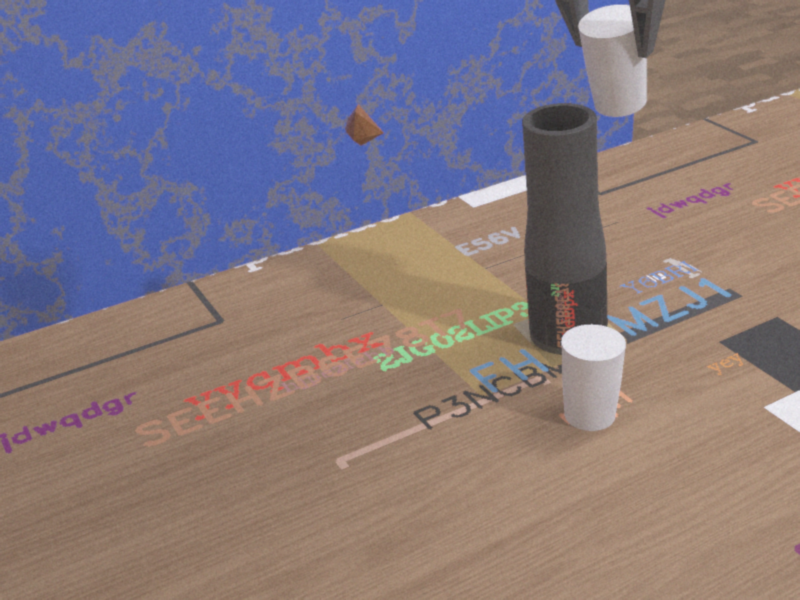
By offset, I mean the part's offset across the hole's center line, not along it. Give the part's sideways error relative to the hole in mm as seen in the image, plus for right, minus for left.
+26 mm
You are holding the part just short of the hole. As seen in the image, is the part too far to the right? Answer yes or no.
Yes
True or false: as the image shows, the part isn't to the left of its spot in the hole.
True
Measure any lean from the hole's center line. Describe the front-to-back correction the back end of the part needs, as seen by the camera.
Leaning away from the camera
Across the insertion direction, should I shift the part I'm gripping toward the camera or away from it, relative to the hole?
I should shift it toward the camera.
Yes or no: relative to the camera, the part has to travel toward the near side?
Yes
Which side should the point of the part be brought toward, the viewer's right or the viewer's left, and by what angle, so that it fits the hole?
The viewer's left, 5°
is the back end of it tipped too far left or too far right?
left
